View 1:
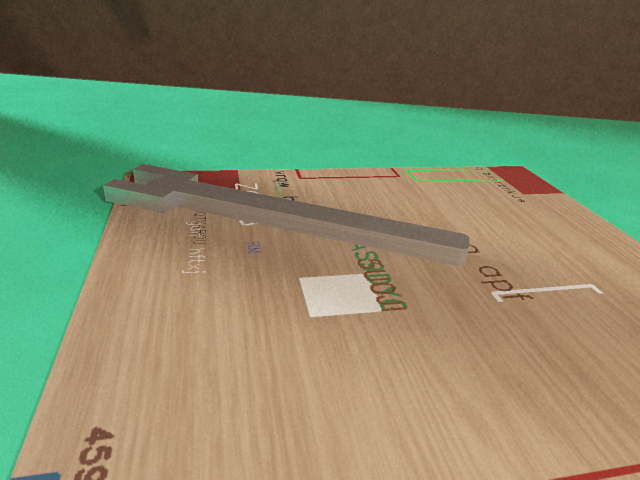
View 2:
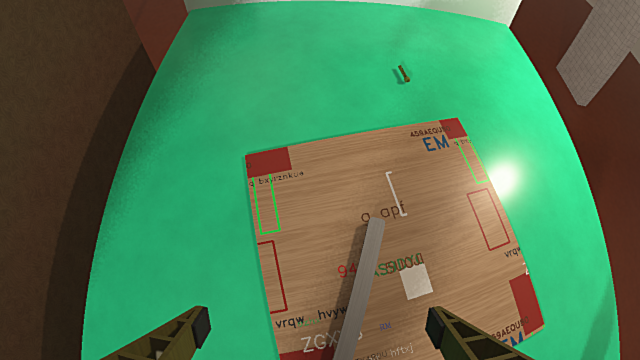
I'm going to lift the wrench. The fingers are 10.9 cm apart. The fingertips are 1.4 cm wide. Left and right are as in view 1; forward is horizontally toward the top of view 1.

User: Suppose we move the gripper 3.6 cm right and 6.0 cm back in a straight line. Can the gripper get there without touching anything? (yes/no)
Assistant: yes
